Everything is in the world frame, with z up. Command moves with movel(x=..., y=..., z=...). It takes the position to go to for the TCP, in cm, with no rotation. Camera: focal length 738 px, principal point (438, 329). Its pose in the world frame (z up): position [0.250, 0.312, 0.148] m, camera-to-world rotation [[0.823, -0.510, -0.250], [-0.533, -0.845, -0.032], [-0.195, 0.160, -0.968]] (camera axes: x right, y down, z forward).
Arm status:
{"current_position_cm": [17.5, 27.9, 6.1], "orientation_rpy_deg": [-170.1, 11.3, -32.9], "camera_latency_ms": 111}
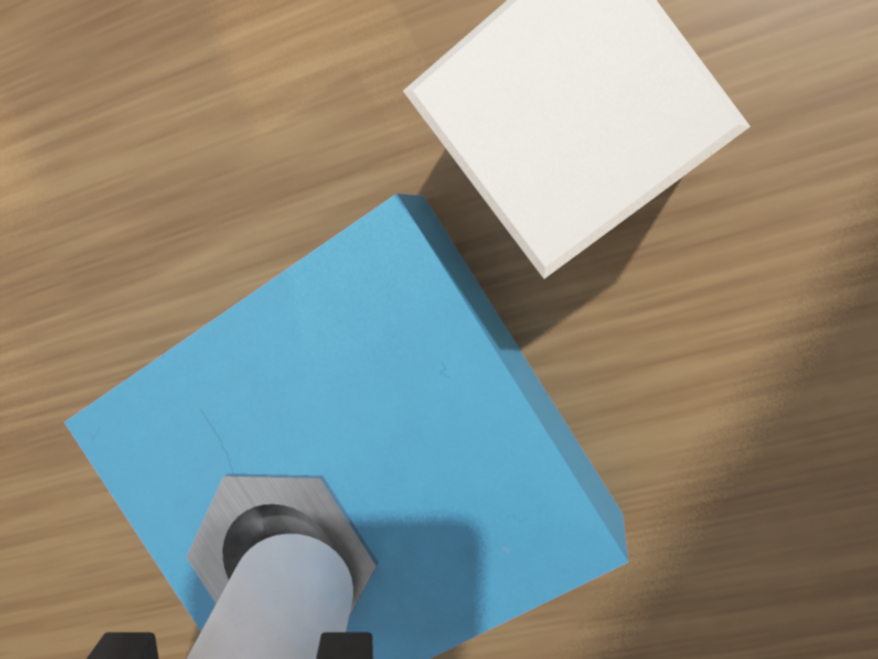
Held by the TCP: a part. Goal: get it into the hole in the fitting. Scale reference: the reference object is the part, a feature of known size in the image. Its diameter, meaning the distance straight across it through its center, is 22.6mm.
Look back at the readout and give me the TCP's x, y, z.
[17.5, 27.9, 6.1]

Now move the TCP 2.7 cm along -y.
movel(x=17.5, y=25.2, z=6.1)
